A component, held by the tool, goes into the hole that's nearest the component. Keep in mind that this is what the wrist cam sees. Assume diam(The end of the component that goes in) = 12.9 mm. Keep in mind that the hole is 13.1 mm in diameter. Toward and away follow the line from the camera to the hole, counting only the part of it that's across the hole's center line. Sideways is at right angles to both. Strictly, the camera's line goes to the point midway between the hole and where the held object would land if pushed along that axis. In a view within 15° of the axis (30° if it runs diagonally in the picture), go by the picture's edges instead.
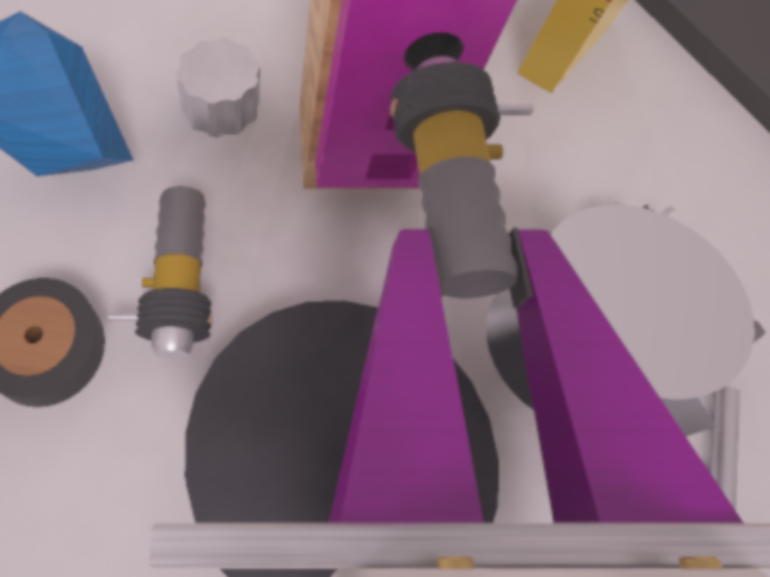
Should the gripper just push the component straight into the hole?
Yes. It's lined up and straight, so push it straight in.
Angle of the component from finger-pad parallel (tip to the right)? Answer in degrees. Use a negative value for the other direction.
0.0
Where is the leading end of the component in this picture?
(436, 71)
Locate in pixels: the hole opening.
(433, 53)
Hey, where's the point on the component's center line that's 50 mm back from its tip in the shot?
(471, 257)
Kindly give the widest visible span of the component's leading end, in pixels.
46 px
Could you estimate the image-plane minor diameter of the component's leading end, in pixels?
28 px
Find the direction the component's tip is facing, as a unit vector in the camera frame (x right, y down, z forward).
[0.00, -0.88, 0.48]
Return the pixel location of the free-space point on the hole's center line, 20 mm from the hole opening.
(445, 117)
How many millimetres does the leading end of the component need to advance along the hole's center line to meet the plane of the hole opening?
6 mm
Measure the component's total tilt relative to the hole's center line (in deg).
0.0°
